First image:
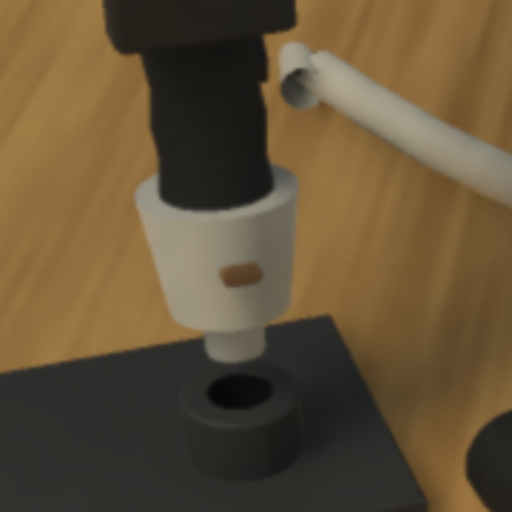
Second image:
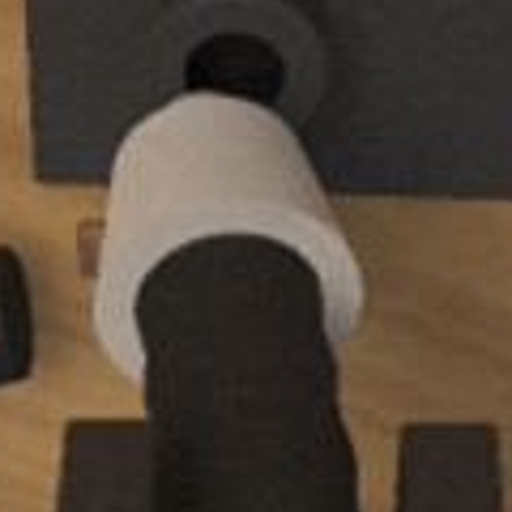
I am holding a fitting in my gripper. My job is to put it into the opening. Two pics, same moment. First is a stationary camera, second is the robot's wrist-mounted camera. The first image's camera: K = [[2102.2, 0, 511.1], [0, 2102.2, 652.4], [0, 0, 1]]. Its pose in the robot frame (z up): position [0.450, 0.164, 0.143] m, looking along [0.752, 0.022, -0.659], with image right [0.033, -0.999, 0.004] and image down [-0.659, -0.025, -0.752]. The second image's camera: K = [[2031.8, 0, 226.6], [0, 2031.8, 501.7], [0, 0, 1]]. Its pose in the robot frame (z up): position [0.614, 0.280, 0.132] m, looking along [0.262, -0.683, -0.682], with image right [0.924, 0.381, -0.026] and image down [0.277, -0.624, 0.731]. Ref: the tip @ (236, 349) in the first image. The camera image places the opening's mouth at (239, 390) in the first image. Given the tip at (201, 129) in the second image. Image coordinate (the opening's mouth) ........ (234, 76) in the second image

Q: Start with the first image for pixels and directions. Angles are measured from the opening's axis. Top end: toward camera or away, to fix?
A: toward
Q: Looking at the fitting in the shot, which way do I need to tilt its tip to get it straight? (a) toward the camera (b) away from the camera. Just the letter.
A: b
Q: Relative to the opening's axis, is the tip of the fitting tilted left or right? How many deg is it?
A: Right, 1.1°
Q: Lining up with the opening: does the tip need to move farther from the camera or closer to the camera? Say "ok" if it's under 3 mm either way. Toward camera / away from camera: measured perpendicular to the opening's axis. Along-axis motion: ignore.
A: ok
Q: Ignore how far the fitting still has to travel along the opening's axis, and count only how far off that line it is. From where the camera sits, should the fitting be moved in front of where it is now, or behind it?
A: behind
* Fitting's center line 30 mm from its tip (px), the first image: (203, 77)
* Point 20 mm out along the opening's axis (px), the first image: (224, 231)
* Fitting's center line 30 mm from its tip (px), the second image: (249, 439)
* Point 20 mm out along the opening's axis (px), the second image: (227, 258)
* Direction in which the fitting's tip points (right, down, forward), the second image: [-0.10, -0.73, 0.67]
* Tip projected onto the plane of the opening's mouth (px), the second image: (204, 71)
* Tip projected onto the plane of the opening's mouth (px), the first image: (241, 402)
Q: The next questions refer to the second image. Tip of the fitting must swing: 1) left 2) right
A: 2
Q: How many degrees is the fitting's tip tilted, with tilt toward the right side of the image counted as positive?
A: -7.4°
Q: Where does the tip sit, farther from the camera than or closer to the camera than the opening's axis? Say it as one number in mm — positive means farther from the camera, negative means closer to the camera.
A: -0.3
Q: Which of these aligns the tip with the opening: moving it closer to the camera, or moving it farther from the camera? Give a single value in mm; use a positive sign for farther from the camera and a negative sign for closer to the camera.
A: 0.3
